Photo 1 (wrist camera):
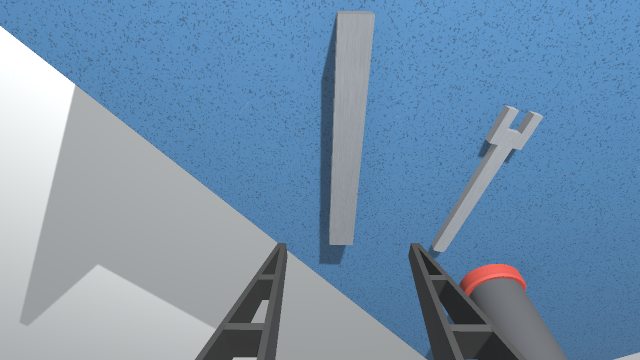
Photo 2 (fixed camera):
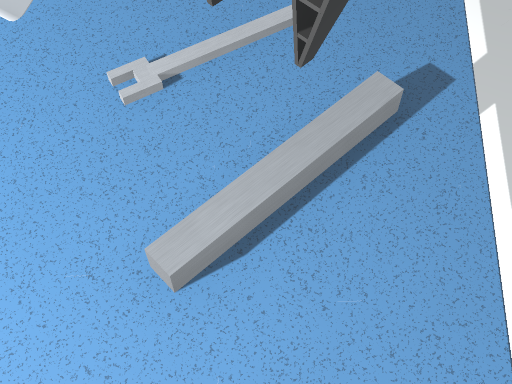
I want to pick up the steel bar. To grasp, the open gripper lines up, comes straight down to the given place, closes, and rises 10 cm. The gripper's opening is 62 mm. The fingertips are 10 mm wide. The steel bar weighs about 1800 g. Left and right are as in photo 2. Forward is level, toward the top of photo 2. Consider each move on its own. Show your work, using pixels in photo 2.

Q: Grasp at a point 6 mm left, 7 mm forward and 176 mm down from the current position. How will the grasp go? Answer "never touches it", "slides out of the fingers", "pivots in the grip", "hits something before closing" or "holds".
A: Open fingertips: [224, 174] and [279, 221]
Their height above the table: 21 mm
Way in: clear.
The fingers overlap it by 8 mm from their tips.
Width at the pads: 29 mm
Once gripped, the pads press on it head-on.
Weight: about 1800 g
Center of mass: [284, 172], 40 mm horizontally from the middle of where it's gripped
That's more twist than the pads can resist.
Answer: pivots in the grip

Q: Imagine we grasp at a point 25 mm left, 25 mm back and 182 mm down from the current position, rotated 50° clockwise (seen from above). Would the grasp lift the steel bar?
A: Open fingertips: [221, 272] and [231, 201]
Their height above the table: 16 mm
Way in: a finger hits the steel bar at [237, 189].
Answer: No.

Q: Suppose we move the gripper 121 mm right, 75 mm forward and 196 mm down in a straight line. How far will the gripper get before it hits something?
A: Path of the gripper's tip: [258, 29] to [396, 143]
Height above the table: 198 mm to 2 mm
After 209 mm, a finger hits the steel bar at [355, 107].
Answer: About 209 mm
